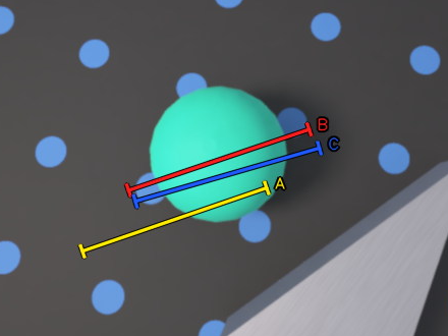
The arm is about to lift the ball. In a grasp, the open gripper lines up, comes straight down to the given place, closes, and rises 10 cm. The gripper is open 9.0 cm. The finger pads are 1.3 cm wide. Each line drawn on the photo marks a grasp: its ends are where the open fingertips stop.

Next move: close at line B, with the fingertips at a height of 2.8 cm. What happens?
It's held firmly, and lifts cleanly.
